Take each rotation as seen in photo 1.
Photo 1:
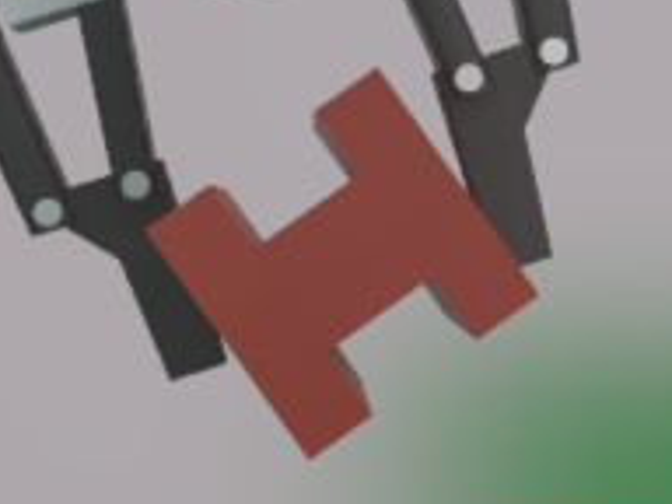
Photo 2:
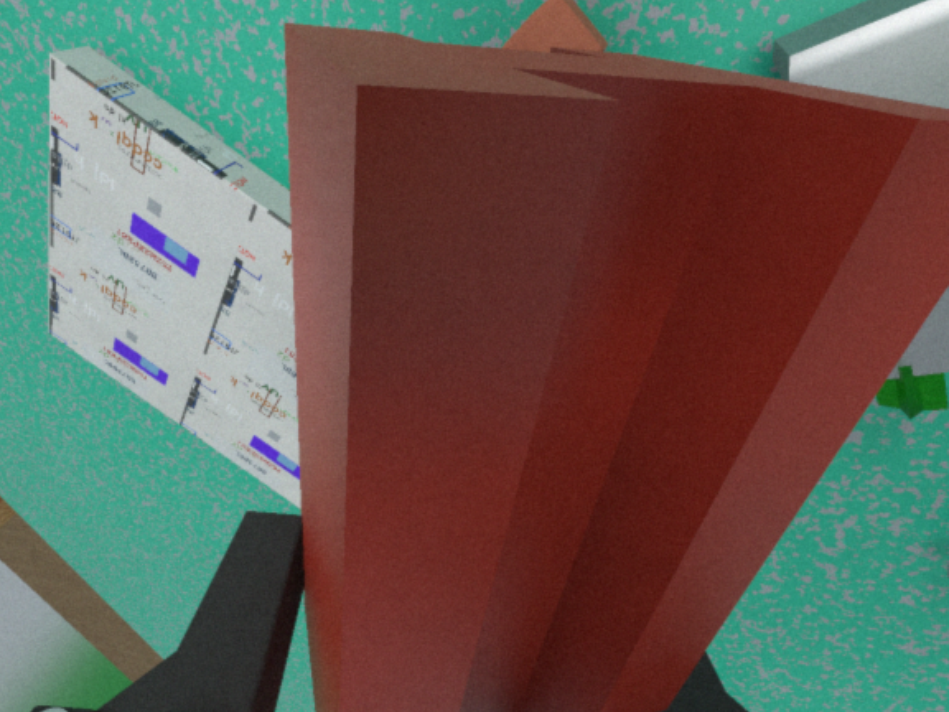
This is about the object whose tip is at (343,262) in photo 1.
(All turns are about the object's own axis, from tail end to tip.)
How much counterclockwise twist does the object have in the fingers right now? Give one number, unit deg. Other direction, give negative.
18
